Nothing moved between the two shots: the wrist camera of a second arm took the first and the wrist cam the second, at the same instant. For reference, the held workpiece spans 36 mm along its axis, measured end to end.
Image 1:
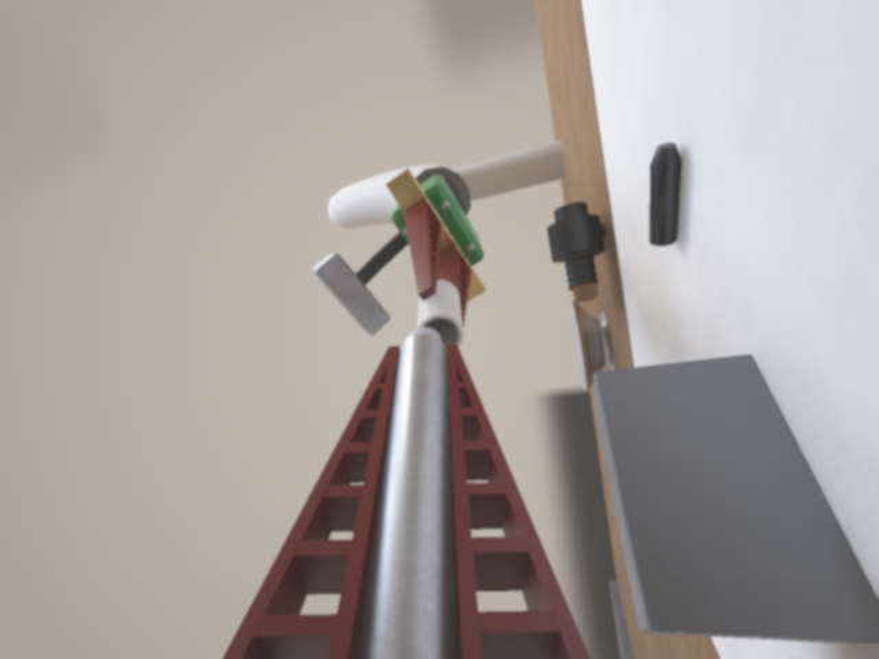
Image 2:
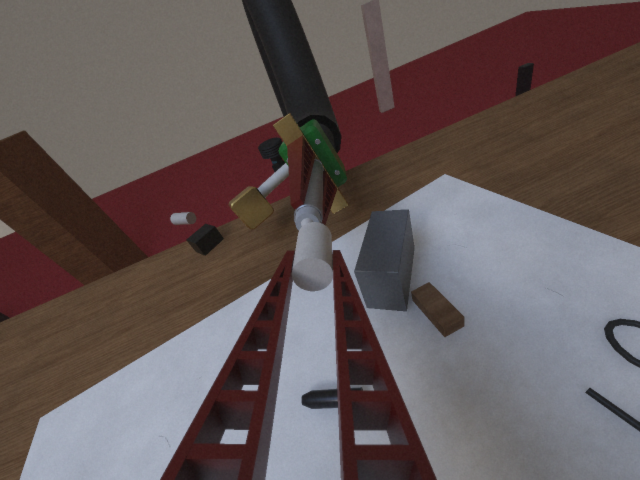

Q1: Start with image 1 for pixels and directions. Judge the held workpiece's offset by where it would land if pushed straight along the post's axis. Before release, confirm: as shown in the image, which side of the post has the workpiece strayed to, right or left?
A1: Right
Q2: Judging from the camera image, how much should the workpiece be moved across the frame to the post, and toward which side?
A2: 6.4 mm toward the left
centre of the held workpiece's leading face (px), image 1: [440, 335]
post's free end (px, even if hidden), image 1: [424, 335]
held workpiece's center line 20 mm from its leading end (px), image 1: [439, 313]
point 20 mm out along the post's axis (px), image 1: [425, 312]
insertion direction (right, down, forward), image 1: [0.01, 0.50, -0.87]
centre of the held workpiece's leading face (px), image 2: [314, 236]
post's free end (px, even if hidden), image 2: [306, 228]
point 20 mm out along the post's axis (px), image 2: [304, 246]
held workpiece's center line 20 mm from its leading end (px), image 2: [313, 255]
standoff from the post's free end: 1.6 mm
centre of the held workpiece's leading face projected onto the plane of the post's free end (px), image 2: [314, 235]
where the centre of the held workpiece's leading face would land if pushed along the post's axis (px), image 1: [440, 337]
